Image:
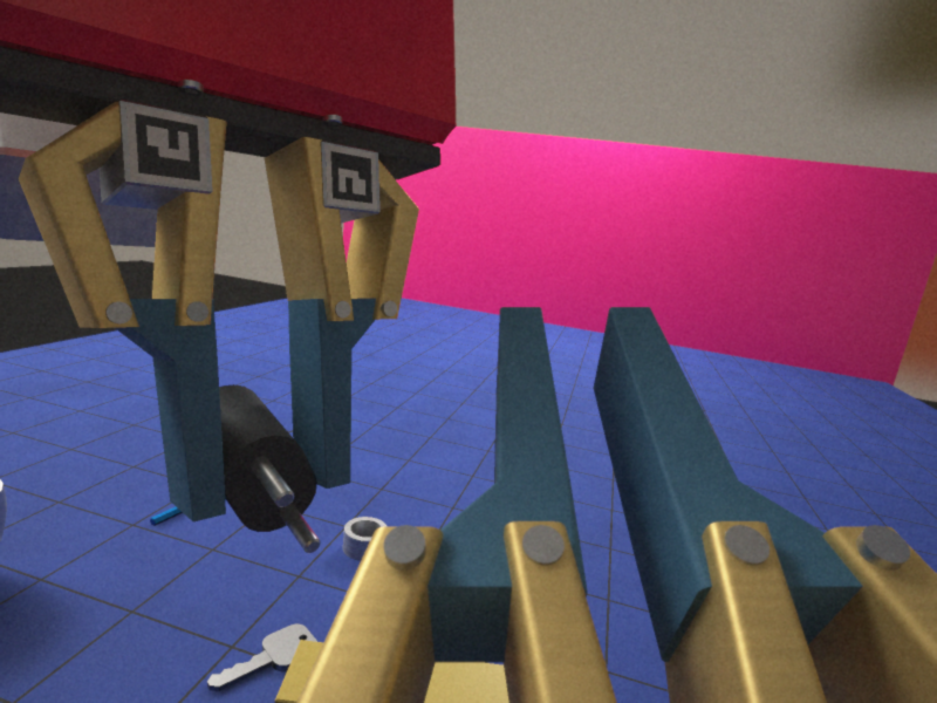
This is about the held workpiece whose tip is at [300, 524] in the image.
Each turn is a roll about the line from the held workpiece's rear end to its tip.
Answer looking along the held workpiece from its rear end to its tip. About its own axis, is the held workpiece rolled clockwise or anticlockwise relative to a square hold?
Clockwise

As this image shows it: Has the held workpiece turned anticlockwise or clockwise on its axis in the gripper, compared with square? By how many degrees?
Anticlockwise, 28.3°

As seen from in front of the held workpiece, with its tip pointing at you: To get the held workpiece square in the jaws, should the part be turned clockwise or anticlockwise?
Clockwise

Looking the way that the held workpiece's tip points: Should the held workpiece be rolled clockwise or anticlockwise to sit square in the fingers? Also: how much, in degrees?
Anticlockwise, 28.3°
